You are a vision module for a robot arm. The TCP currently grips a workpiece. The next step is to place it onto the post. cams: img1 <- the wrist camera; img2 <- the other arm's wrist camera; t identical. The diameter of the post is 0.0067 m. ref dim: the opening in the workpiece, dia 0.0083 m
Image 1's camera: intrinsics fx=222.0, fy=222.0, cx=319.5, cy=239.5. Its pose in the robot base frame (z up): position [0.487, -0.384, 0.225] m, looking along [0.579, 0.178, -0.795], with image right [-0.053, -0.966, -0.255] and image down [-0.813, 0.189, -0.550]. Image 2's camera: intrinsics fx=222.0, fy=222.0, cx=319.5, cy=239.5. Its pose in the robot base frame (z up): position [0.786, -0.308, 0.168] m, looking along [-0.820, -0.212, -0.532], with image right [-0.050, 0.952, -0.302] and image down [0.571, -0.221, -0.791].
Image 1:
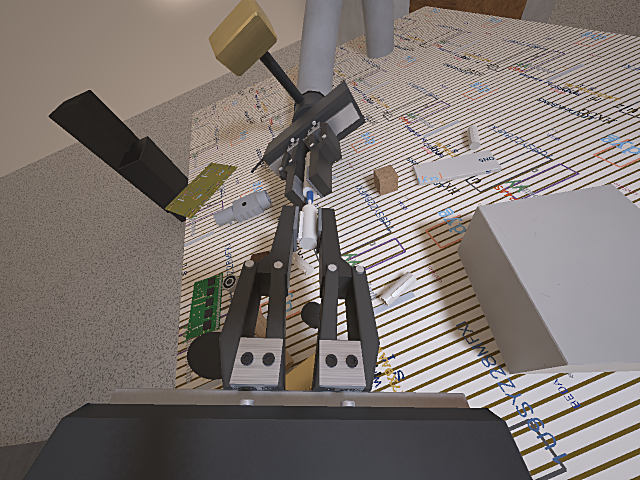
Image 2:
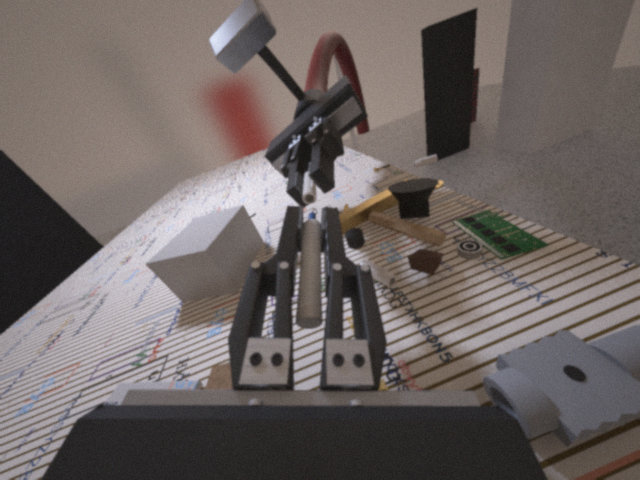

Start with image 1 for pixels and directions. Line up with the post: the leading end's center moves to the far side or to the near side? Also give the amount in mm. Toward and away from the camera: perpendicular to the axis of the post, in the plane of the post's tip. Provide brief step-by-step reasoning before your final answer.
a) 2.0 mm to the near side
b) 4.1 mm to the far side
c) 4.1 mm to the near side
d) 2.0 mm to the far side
Image 1: leading end at [309, 210], post at [309, 206]
Image 2: leading end at [309, 198], post at [312, 208]
Let g be the gap along the axis, d the offset away from image 1's camera, and s the offset to the right in image 1
s ≈ 0.2 mm
In image 1 it looks 2.6 mm out along the axis: 0.59 g + 0.81 d = 2.6
In image 2 it looks 8.5 mm out along the axis: 0.6 g - 0.62 d - 0.51 s = 8.5
Solving: g = 10.1 mm, d = -4.1 mm
Answer: b

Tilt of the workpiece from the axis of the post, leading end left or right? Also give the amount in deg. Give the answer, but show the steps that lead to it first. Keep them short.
Leading end at [309, 210]
30 mm back along its center line: [308, 235]
If it were straight, that would be at [308, 235]
The difference has a component of 0.2 px right
At about 1.41 px/mm, that's 0.2 / 1.41 = 0.1 mm
Its rear end leans asin(0.1 / 30) = 0° that way
Answer: 0°
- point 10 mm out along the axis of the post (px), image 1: [309, 214]
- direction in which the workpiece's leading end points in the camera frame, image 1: [-0.01, -0.70, 0.71]
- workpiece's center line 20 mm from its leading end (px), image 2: [310, 186]
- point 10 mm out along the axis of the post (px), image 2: [312, 201]
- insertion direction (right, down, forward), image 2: [0.01, 0.70, -0.71]
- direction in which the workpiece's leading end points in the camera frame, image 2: [0.01, 0.70, -0.71]
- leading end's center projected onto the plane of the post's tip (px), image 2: [309, 205]
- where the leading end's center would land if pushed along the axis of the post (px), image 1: [309, 202]
